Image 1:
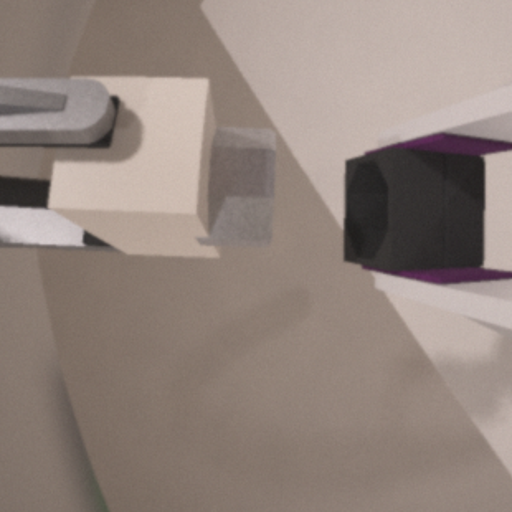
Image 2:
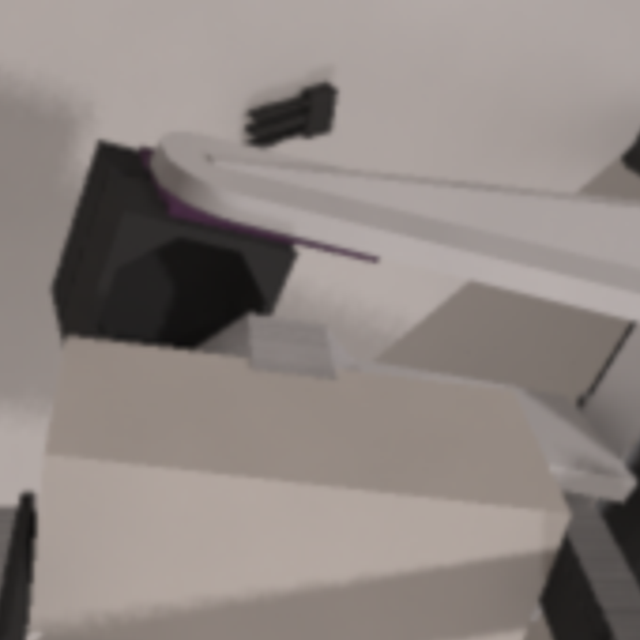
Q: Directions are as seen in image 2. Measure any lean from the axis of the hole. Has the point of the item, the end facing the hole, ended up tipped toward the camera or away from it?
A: Away from it

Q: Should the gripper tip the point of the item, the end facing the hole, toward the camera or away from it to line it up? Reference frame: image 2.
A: Toward the camera

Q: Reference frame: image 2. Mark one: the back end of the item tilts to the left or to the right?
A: left

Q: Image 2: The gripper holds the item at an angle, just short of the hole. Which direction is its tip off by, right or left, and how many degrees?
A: Right, 9 degrees

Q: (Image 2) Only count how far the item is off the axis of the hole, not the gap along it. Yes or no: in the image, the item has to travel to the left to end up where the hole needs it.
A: Yes
